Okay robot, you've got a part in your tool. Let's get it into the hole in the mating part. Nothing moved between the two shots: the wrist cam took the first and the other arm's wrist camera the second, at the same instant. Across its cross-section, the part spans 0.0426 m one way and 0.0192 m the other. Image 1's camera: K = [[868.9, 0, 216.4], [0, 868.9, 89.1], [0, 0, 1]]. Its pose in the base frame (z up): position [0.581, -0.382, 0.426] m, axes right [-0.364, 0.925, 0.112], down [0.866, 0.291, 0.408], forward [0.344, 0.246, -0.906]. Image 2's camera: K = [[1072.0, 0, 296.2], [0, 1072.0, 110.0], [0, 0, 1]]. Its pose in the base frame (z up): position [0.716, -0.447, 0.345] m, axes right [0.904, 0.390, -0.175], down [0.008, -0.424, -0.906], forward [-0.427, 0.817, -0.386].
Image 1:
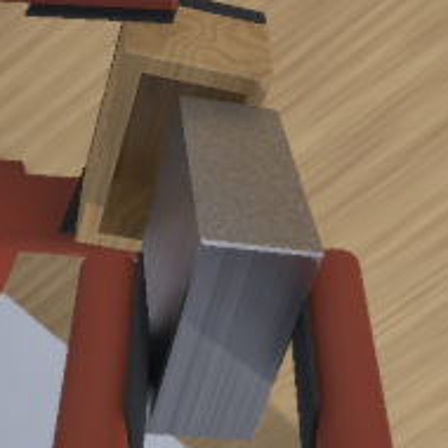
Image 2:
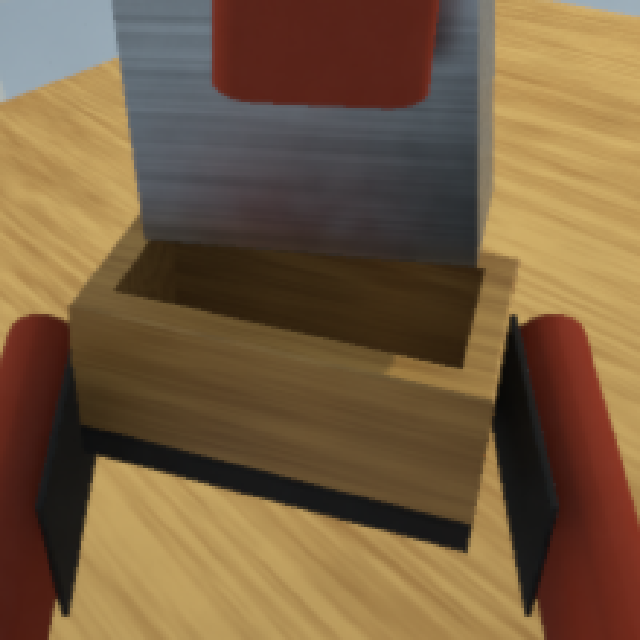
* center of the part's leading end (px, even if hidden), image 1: (202, 191)
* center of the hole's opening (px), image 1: (167, 167)
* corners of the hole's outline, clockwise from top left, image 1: (141, 72), (246, 94), (188, 248), (96, 232)
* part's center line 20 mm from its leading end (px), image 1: (213, 258)
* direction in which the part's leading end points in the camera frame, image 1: [-0.11, -0.51, 0.85]
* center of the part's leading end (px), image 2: (322, 217)
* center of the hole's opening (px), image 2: (304, 279)
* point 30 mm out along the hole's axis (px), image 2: (316, 69)
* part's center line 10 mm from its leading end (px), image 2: (318, 149)
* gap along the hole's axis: 5 mm
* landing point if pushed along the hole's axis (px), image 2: (320, 247)
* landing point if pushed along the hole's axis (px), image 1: (202, 175)
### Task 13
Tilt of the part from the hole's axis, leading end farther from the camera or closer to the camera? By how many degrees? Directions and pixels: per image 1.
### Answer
6° farther
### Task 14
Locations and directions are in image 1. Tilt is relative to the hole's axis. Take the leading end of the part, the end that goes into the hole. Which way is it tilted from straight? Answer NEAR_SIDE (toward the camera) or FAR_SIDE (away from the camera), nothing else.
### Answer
FAR_SIDE
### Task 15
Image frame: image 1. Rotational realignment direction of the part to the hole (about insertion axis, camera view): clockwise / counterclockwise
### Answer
clockwise
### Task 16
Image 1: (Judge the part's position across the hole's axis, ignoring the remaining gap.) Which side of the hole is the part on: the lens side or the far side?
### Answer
the far side
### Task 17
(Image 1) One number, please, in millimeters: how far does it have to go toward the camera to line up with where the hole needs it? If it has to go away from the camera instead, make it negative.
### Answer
+2 mm
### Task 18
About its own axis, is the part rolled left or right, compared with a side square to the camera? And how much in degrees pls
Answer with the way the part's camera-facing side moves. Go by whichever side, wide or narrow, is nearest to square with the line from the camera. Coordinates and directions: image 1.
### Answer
21° right
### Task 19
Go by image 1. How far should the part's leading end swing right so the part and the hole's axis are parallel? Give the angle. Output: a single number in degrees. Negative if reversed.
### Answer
5
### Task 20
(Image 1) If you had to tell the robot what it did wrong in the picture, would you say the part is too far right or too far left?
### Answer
I'd say it's too far right.
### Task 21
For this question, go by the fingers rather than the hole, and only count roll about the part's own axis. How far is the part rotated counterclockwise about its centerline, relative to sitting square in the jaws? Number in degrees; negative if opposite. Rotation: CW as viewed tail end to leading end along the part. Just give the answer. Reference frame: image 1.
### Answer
-14
